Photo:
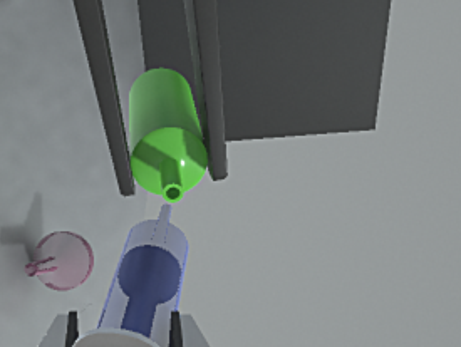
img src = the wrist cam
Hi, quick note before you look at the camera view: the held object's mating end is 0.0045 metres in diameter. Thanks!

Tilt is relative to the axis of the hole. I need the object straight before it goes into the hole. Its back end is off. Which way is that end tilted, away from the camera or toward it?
Toward the camera.

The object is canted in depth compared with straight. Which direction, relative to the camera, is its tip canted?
Away from the camera

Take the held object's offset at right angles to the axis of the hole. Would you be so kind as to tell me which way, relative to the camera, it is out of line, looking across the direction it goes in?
Toward the camera

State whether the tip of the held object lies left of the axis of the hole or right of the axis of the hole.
left

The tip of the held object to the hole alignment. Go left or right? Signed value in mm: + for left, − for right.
-3.0

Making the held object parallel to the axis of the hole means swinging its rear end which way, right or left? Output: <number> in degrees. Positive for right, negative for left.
11
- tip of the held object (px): (166, 208)
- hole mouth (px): (172, 193)
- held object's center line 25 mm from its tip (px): (156, 249)
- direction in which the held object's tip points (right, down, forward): [0.20, -0.56, 0.80]
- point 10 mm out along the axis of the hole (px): (174, 207)
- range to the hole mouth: 21.7 cm
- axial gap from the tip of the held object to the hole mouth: 15.7 mm
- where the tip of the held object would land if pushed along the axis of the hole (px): (164, 185)
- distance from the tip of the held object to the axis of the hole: 5.0 mm
